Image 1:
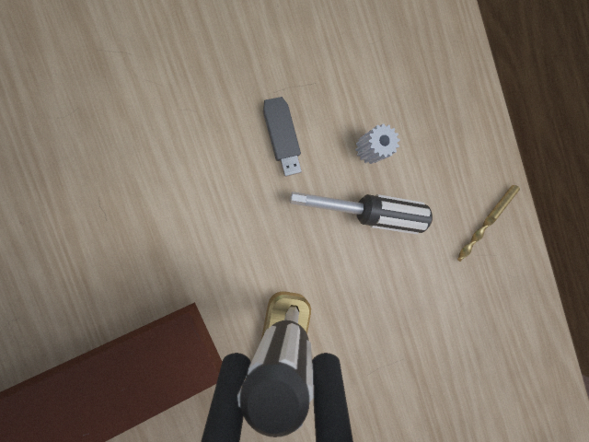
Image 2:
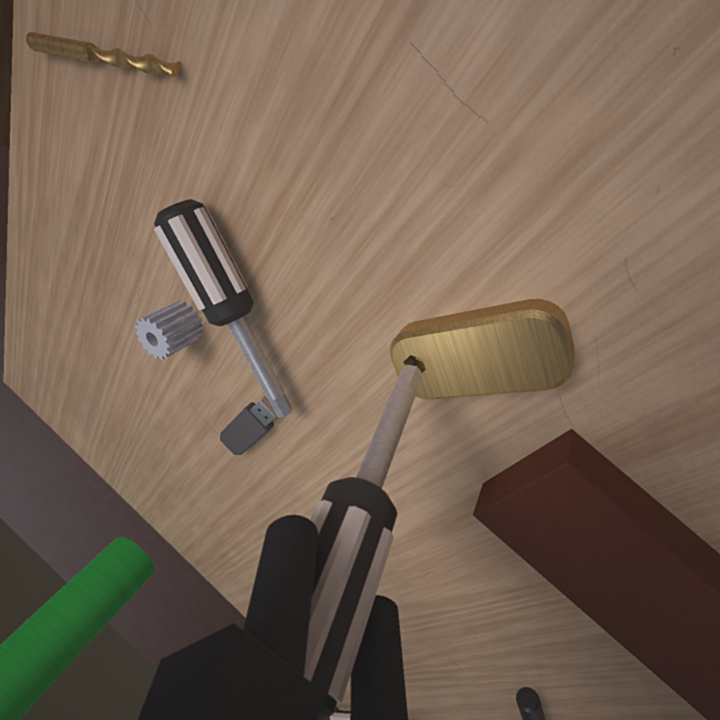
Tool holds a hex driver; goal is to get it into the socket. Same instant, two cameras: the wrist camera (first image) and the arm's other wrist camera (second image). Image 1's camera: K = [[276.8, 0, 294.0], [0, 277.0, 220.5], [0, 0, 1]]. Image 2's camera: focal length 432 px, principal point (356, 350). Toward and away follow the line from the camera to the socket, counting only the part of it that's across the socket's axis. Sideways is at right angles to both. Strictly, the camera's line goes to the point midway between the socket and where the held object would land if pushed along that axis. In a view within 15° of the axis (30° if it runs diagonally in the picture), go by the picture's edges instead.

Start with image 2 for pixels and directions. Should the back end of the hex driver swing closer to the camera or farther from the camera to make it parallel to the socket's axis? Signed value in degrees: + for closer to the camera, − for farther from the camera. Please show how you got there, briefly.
If it were straight, the hex driver would be seen about 37° from end-on
It's seen about 48° from end-on
Its back end leans 48 - 37 = 11° farther from the camera, so its leading end points closer to the camera
Answer: 11
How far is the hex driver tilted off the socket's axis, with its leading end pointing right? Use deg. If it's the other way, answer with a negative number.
-10
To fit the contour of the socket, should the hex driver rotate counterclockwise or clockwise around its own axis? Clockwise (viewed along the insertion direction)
clockwise
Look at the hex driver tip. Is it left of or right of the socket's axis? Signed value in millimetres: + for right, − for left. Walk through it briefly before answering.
Leading end at (412, 371), socket at (414, 365)
Gap along the axis ≈ 3.0 mm
Pushed straight in, it lands at (415, 367)
Its miss has a component of 1.7 px right
Scale that way ≈ 2.72 px/mm
Offset = 1.7 / 2.72 = 0.6 mm
Answer: 0.6
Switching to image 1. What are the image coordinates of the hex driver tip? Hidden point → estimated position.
(292, 312)
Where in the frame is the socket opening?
(293, 311)
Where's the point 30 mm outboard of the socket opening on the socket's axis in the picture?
(303, 327)
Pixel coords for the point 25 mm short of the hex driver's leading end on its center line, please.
(290, 324)
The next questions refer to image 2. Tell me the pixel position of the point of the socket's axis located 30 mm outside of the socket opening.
(382, 411)
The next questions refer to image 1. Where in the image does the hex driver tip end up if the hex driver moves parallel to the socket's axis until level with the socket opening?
(292, 310)
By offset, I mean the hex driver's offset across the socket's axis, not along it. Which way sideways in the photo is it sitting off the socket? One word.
left
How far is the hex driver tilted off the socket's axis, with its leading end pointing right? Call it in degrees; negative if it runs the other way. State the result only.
10
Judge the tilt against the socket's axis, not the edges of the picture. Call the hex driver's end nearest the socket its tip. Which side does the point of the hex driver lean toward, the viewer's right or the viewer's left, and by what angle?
The viewer's right, 10°
